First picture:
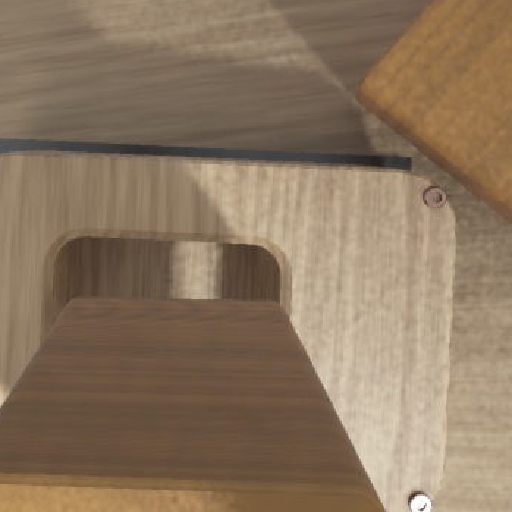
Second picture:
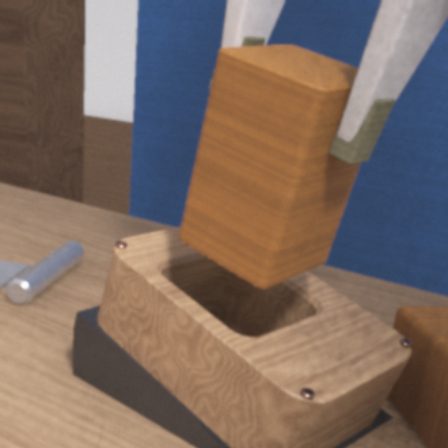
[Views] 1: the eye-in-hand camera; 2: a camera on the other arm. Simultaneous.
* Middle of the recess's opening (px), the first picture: (163, 356)
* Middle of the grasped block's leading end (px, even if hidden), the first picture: (174, 407)
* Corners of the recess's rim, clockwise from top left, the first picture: (53, 236), (284, 246), (273, 477), (43, 465)
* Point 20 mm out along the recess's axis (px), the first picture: (166, 389)
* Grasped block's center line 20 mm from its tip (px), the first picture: (171, 458)
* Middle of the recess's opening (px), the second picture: (241, 286)
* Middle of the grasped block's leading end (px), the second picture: (252, 251)
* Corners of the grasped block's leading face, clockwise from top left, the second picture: (177, 239), (244, 218), (325, 262), (261, 290)
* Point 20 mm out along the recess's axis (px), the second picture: (257, 242)
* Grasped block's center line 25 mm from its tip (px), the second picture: (270, 188)
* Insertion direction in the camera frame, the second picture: [-0.24, 0.80, 0.55]
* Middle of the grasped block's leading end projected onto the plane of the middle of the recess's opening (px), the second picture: (237, 291)
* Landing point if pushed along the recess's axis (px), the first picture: (170, 375)
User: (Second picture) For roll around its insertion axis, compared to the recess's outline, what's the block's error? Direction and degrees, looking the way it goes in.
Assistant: Counterclockwise 2.6°
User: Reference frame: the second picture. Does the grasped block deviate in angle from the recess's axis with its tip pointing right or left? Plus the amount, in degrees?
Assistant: 4.1 degrees right
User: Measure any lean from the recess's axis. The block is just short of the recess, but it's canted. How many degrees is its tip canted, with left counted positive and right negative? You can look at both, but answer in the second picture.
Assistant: -4.1°
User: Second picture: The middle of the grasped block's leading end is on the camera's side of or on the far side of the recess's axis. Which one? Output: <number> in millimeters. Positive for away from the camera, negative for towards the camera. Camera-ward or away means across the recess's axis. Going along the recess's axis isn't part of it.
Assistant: -4.3
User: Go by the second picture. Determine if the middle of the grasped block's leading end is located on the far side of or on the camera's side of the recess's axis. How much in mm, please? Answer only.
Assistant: 4.3 mm to the camera's side
